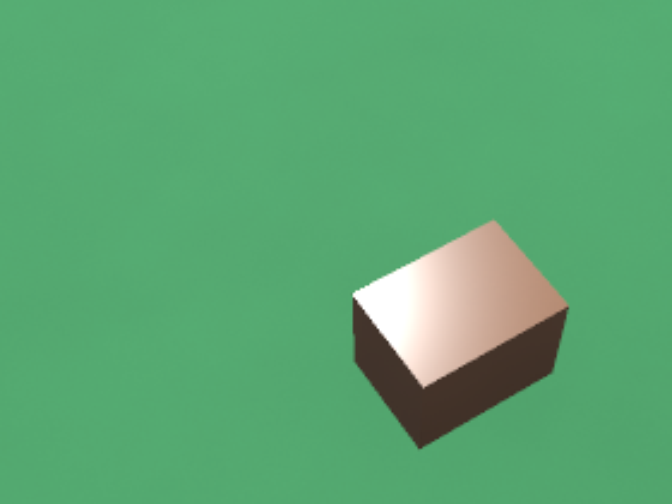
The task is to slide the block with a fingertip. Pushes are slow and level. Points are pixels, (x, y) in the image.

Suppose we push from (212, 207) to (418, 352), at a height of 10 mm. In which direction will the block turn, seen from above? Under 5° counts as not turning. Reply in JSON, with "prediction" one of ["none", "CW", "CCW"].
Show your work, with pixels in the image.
In the image, it goes mostly right.
The center of mass is at (456, 334).
The push's line passes below the center of mass.
Pushing right, below the center of mass, turns it counterclockwise.
Answer: {"prediction": "CCW"}
